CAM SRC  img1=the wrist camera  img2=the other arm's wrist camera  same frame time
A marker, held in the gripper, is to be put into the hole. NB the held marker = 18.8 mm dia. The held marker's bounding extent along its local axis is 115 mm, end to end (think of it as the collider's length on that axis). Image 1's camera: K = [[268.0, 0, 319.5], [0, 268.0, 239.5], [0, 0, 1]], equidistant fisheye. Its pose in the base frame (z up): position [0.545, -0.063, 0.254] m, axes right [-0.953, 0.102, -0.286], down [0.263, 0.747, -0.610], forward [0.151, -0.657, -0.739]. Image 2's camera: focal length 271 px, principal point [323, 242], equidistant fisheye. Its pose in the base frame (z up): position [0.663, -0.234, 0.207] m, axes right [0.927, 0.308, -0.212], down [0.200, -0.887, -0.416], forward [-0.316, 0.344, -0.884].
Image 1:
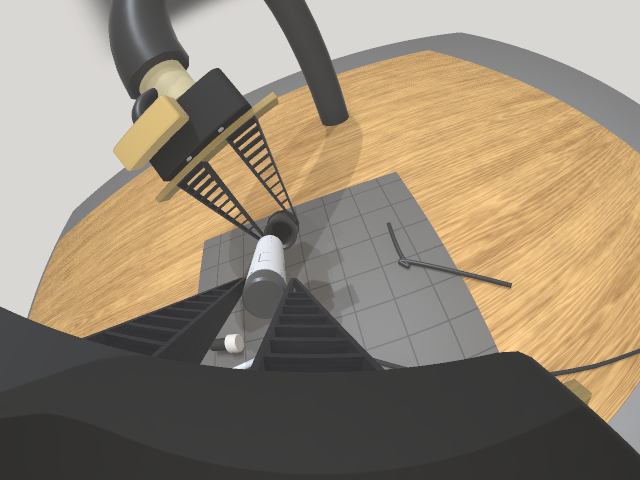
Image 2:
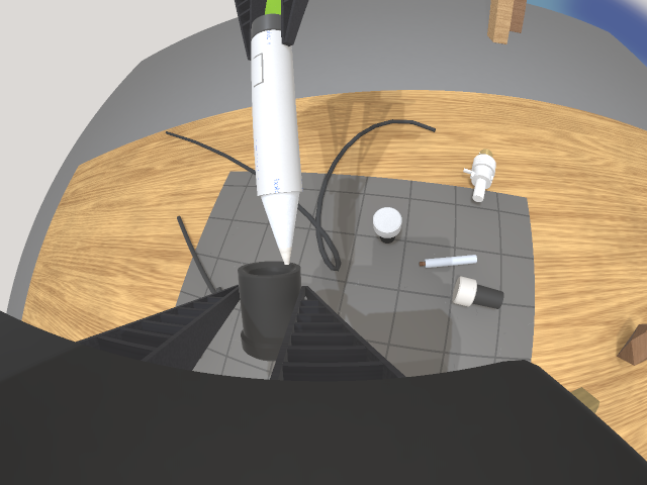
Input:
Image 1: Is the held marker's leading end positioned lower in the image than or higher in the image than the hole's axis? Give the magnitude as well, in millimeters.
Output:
Lower, 3.3 mm

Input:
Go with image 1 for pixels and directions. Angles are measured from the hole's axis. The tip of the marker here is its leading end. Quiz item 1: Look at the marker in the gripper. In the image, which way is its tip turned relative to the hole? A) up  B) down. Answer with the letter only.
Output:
B

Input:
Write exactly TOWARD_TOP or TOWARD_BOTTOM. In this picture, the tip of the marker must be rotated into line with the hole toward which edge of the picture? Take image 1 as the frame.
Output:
TOWARD_TOP

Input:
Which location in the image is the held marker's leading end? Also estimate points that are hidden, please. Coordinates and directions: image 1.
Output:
[270, 239]

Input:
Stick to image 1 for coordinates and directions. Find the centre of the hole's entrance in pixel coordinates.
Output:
[280, 234]

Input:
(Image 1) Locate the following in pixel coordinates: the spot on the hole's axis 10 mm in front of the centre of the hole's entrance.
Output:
[279, 237]

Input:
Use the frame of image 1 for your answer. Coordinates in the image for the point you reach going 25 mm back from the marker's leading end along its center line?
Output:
[270, 246]

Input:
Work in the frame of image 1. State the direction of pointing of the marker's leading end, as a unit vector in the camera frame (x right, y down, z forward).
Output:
[-0.15, -0.21, 0.97]

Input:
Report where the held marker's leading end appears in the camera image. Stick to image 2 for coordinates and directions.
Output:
[287, 264]

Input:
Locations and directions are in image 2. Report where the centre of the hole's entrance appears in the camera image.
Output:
[269, 268]

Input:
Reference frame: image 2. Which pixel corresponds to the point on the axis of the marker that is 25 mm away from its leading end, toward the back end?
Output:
[281, 204]

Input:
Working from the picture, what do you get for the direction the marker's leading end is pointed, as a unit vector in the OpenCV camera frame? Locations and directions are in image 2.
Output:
[0.09, 0.99, 0.12]

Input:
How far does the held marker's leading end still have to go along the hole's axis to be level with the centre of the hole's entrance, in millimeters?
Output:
2.2 mm

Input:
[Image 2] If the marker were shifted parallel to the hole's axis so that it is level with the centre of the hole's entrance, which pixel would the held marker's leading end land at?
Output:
[287, 269]

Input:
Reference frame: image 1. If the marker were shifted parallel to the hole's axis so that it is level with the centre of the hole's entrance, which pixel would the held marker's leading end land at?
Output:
[271, 238]

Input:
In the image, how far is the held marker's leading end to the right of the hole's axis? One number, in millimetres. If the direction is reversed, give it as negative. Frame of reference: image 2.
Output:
7.7

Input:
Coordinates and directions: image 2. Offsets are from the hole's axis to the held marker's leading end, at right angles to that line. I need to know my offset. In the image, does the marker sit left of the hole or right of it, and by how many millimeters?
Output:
Right of it, 7.7 mm
